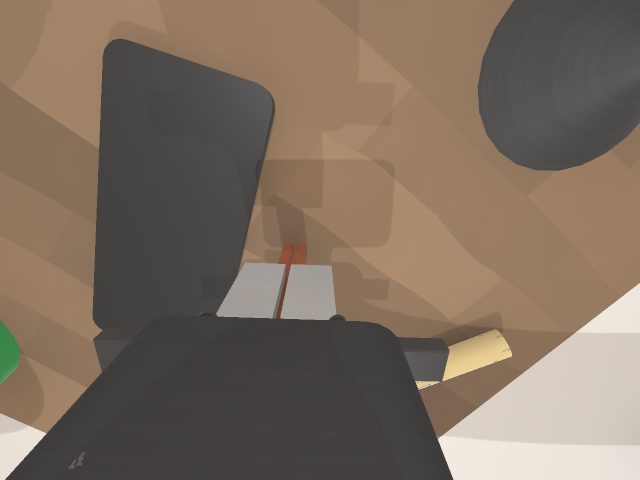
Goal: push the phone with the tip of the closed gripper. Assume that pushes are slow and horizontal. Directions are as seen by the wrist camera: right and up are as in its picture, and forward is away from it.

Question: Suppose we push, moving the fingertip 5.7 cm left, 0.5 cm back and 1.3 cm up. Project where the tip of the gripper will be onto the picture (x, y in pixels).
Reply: [183, 227]

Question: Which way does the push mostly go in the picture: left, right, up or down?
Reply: left

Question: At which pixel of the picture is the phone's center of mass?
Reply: [175, 223]

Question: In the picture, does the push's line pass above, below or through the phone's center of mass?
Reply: Through it

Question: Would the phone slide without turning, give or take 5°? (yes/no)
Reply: yes
